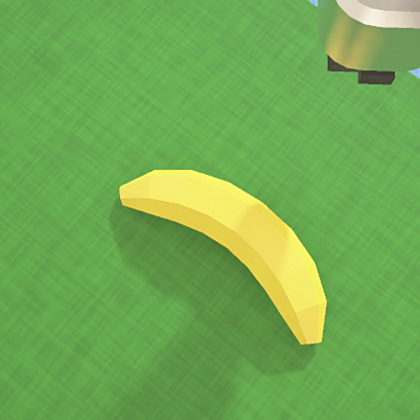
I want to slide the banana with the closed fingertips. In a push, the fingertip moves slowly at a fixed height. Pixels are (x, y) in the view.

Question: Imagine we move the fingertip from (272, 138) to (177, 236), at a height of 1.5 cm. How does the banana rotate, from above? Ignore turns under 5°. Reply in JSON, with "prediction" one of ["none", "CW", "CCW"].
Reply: {"prediction": "CCW"}
